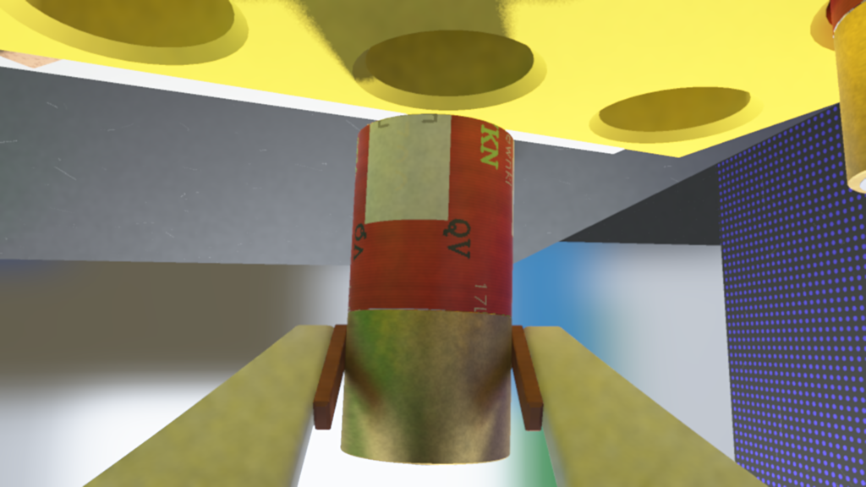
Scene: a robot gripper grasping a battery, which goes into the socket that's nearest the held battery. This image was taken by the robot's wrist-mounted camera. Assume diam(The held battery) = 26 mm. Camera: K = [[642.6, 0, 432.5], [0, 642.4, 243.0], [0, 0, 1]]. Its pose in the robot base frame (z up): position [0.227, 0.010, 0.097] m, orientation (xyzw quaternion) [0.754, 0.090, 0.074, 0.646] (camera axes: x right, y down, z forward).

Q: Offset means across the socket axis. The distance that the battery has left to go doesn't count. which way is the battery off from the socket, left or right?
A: left
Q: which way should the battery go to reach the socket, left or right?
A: right
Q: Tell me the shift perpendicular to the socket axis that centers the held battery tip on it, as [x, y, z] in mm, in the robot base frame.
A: [1.0, 4.8, 0.0]
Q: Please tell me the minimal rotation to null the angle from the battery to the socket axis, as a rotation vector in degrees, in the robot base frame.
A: [1, 2, 0]
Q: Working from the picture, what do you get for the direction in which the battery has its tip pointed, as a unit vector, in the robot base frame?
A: [0.03, -0.01, -1.00]
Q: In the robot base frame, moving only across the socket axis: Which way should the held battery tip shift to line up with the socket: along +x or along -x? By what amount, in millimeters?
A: 1.0 mm +x
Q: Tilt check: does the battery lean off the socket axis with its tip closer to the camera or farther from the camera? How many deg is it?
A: 1° farther
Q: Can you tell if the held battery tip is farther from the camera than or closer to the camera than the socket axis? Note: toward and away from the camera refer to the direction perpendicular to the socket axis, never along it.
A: Farther
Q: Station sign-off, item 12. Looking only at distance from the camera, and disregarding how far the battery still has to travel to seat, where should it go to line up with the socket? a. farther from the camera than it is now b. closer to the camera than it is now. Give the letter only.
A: b
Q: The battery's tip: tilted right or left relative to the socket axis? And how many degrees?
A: 2° right
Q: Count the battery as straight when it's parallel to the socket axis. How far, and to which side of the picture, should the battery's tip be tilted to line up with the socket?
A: 2° to the left
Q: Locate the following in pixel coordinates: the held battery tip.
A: (435, 140)
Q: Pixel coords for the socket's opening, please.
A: (449, 76)
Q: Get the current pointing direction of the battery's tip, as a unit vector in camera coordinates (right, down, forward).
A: [0.03, -0.98, 0.17]
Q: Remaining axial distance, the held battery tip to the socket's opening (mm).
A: 9.4 mm
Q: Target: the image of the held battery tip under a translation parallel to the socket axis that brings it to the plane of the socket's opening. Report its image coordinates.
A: (436, 87)
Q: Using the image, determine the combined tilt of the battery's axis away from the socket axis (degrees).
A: 2
